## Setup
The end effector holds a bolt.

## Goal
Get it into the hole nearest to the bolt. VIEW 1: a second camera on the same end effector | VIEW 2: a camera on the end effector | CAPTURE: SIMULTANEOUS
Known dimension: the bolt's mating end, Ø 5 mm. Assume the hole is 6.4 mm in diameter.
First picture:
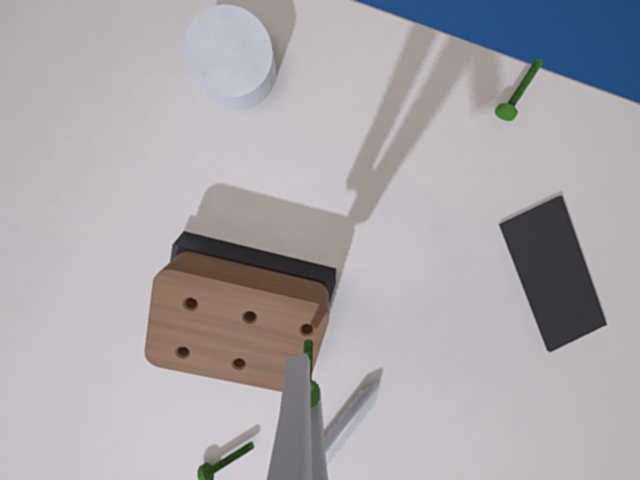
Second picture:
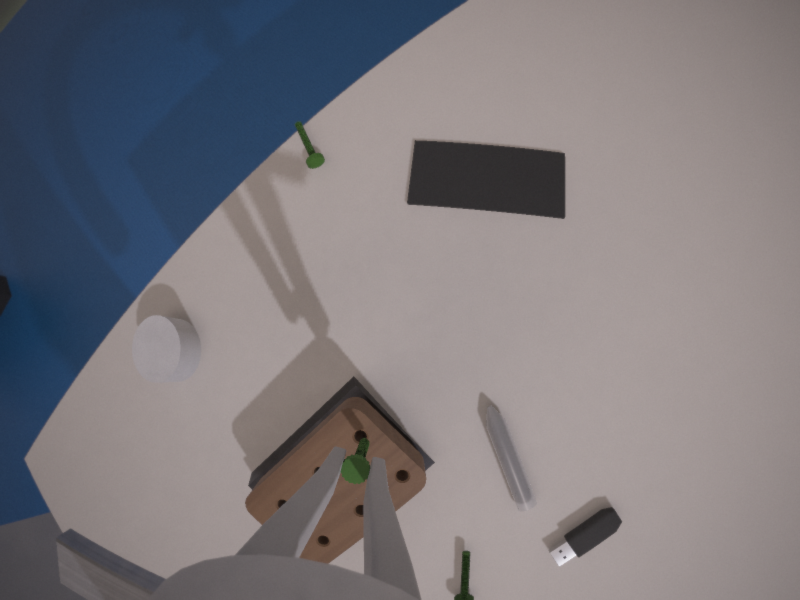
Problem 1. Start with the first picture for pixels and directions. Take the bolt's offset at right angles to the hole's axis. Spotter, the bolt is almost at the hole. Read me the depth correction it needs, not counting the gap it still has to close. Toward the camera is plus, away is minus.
+2.5 mm

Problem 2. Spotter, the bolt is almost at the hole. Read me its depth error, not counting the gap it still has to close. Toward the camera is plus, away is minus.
-2.5 mm

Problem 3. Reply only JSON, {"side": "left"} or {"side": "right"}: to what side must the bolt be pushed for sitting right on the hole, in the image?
{"side": "left"}

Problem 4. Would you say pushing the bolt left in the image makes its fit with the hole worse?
No

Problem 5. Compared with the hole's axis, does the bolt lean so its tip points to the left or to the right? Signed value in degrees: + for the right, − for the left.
0
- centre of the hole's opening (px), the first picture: (306, 329)
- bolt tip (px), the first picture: (308, 343)
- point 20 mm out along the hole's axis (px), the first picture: (305, 355)
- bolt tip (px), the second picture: (364, 442)
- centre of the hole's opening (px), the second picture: (360, 436)
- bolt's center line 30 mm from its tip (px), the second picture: (356, 465)
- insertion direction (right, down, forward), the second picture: [0.00, -0.01, 1.00]
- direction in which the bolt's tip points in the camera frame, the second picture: [0.03, 0.00, 1.00]
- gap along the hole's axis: 7.4 mm
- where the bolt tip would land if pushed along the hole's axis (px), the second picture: (365, 437)
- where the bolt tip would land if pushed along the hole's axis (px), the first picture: (308, 334)

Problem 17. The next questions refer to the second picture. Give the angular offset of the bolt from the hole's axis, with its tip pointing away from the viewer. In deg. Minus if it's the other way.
0

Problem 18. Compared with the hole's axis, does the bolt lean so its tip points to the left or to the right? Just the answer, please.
right

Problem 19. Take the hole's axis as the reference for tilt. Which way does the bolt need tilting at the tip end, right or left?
Left
